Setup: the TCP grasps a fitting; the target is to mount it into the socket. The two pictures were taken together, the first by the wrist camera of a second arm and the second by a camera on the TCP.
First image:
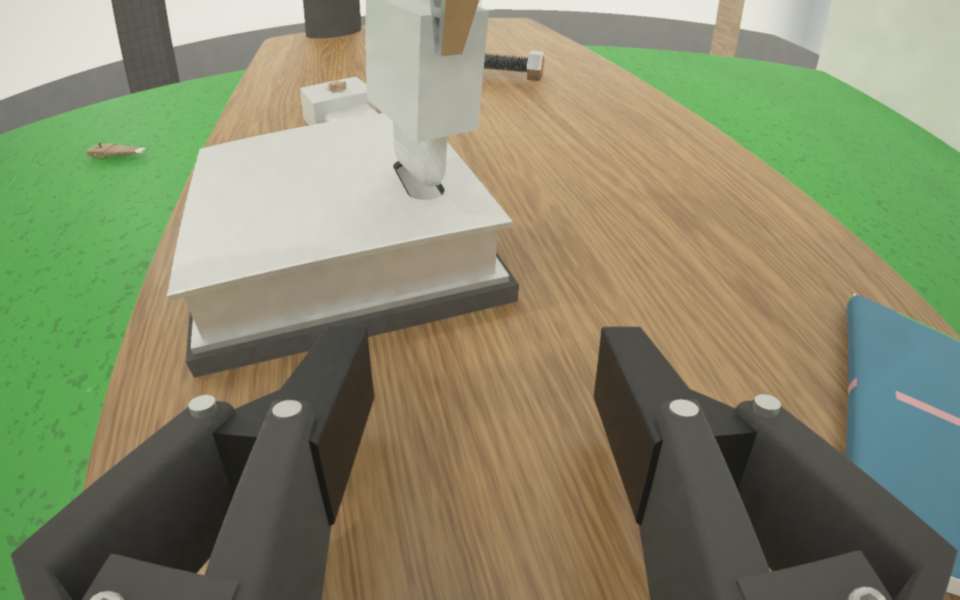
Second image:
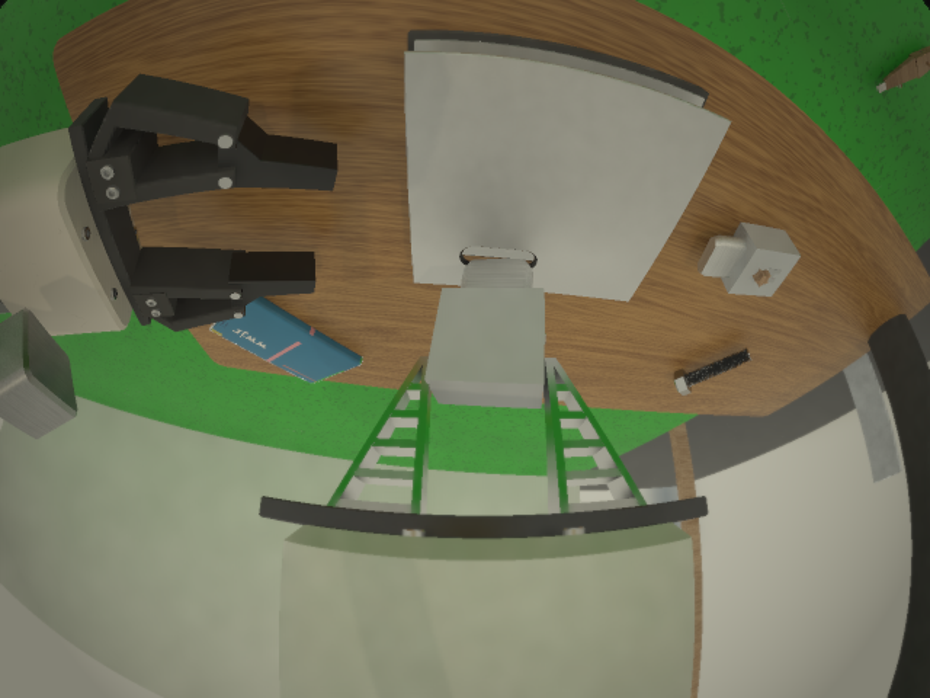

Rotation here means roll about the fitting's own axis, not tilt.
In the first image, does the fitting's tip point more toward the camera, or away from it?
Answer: Away
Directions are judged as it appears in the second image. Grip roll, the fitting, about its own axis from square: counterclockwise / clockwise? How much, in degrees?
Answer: Counterclockwise, 8°
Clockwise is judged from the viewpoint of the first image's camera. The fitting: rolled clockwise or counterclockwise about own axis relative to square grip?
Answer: Counterclockwise
